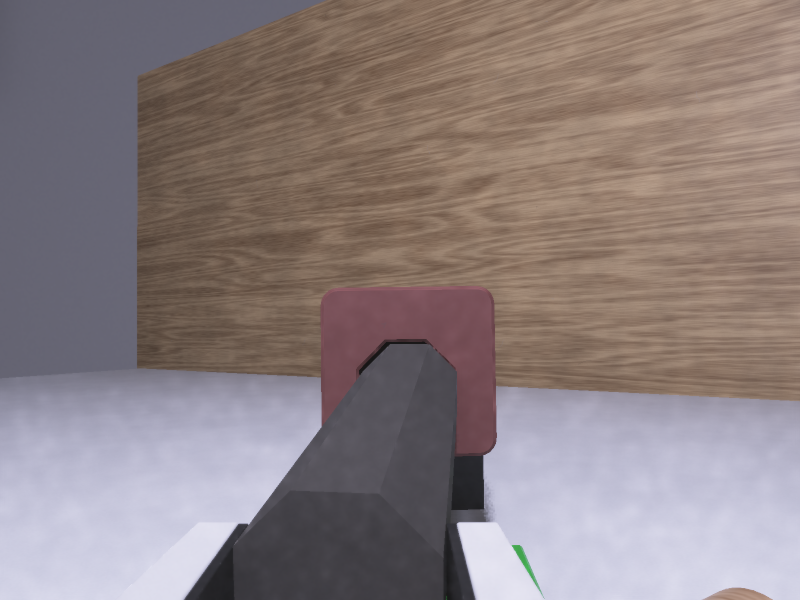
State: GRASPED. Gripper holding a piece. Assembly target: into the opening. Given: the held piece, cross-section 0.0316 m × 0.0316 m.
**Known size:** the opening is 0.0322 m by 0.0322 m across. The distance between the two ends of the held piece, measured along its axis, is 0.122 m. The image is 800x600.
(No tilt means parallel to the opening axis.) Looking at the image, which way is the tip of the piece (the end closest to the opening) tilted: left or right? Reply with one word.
right

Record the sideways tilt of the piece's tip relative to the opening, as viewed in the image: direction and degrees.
Right, 6°

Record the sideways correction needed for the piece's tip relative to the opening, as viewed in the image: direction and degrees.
Left, 6°

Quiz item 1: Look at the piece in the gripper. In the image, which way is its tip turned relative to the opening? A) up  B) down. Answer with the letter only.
A

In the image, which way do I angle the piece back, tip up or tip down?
Tip down

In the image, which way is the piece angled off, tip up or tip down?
Tip up

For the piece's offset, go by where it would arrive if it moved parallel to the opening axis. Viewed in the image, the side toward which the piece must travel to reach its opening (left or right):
Left

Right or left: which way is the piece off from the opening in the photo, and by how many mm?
Right, 1.4 mm
